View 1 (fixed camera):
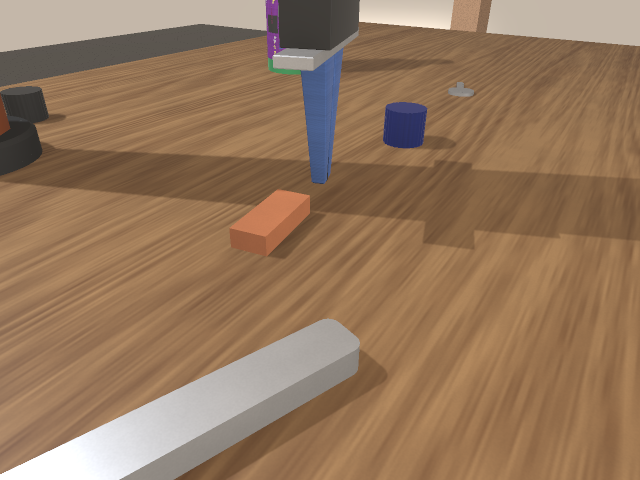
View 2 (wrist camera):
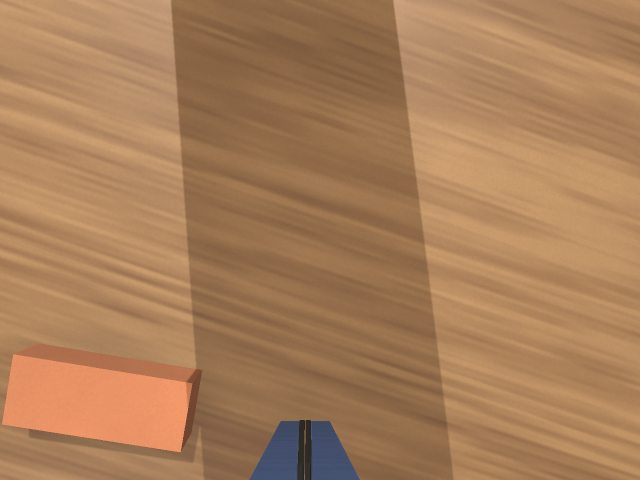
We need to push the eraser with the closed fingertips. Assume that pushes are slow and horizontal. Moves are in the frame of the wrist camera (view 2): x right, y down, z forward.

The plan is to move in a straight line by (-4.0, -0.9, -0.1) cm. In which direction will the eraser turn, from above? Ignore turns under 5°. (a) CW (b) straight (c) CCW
b
